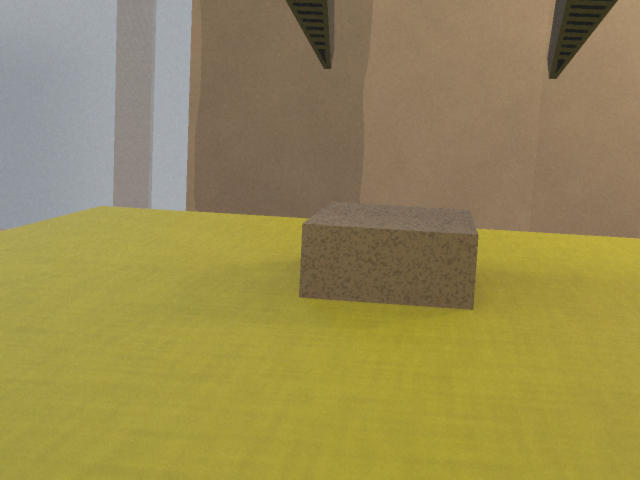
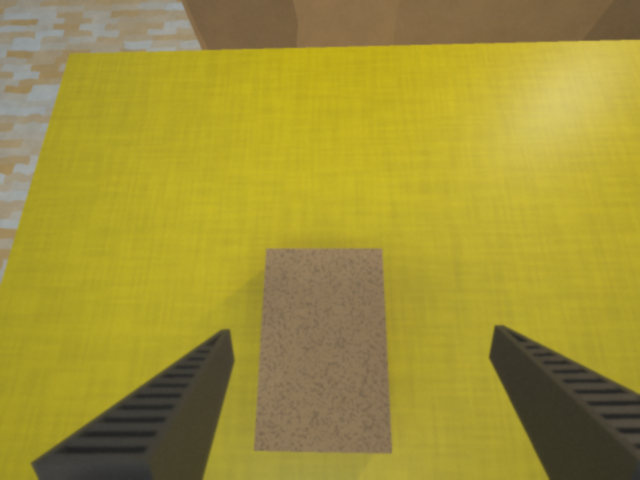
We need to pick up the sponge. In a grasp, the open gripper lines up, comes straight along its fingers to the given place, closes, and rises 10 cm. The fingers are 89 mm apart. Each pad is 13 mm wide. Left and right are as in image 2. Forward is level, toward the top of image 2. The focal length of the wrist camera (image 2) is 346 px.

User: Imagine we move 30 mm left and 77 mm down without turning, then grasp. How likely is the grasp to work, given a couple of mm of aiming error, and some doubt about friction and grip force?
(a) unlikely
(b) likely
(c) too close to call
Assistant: a
